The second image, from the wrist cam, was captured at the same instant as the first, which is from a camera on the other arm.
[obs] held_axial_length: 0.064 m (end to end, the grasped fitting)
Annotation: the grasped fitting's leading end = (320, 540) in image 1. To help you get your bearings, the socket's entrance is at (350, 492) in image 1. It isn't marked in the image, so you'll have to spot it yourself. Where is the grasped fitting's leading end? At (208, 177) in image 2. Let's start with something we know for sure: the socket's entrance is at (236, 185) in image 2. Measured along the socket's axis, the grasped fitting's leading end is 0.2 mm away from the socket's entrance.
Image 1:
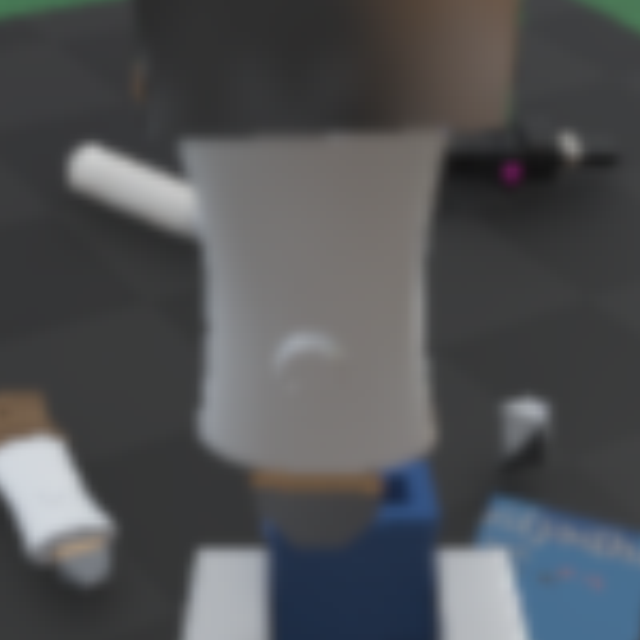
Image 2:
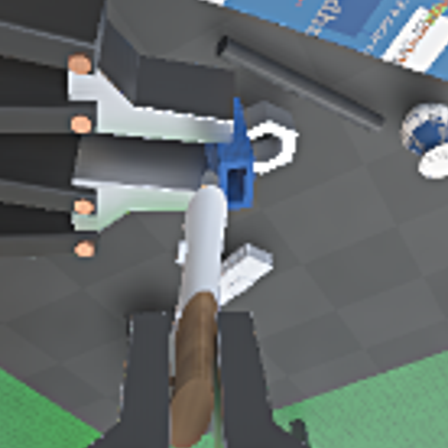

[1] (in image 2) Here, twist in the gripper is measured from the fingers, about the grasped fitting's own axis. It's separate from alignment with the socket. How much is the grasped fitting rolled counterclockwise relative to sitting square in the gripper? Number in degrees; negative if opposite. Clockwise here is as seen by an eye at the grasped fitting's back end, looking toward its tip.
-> -8
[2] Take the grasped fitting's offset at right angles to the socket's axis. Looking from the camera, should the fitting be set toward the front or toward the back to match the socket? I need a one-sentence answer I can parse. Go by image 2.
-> It should be set toward the back.
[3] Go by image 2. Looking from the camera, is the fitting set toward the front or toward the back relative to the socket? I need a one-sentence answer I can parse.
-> It is set toward the front.
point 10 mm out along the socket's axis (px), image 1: (351, 399)
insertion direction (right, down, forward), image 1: [0.01, 0.78, 0.62]
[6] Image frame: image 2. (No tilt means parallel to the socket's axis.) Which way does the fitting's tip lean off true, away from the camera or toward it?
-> Away
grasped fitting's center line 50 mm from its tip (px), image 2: (194, 350)
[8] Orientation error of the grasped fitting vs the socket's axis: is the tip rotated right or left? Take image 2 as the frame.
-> right
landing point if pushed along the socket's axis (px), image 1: (320, 542)
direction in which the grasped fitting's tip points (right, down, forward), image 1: [0.02, 0.65, 0.76]
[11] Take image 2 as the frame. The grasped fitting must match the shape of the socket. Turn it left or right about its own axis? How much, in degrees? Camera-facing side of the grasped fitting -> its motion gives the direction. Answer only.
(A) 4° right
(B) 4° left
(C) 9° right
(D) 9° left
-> D
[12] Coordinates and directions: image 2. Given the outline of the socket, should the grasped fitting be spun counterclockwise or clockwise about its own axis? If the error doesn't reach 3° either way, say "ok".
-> counterclockwise
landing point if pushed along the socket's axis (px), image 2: (208, 177)
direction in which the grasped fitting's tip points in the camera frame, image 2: [0.08, -0.73, 0.68]
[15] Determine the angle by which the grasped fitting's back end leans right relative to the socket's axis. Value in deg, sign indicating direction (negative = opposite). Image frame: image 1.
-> -1
